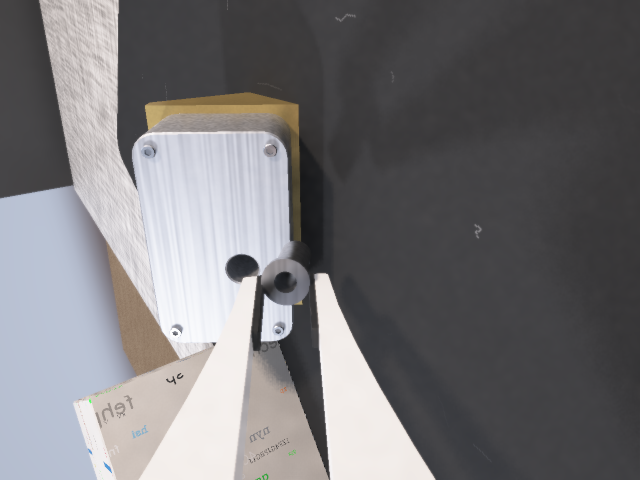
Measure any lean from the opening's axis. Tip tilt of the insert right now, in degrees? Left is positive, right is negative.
-7°
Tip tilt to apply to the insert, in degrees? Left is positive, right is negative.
+7°
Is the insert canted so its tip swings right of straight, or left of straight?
Right
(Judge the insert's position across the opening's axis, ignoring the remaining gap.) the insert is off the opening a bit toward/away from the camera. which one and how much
toward, 12.0 mm
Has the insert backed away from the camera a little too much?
No
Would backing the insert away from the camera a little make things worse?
No
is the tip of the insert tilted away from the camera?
yes
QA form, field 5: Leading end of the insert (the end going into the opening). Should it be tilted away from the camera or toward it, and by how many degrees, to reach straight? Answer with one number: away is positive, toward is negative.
-9°
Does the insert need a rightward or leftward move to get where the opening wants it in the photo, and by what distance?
Leftward, 16.3 mm
